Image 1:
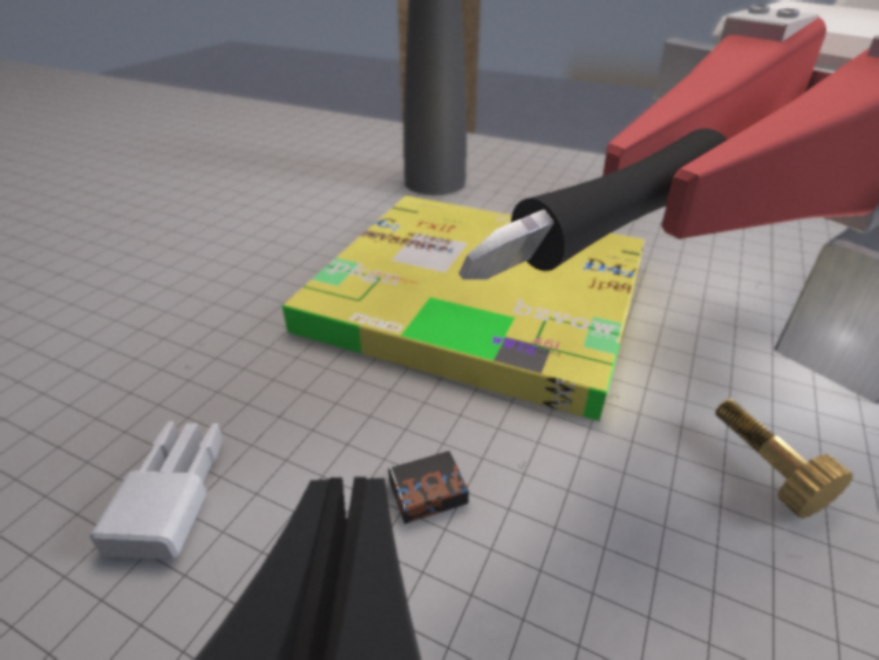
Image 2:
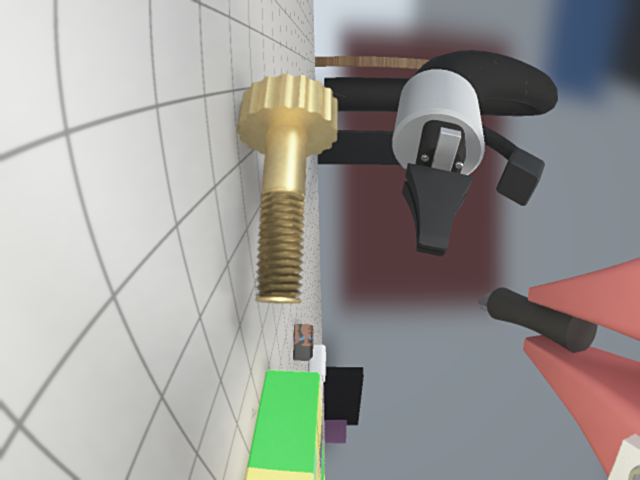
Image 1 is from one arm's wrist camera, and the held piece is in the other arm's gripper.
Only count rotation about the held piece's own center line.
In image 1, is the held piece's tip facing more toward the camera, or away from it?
Toward
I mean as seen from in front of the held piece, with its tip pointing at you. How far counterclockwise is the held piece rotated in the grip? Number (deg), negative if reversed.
-27
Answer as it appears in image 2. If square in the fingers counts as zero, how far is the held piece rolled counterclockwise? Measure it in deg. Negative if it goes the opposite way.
27
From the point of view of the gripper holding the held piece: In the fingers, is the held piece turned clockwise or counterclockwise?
Counterclockwise
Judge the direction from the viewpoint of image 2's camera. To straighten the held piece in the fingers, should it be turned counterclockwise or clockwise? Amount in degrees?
Clockwise, 27°
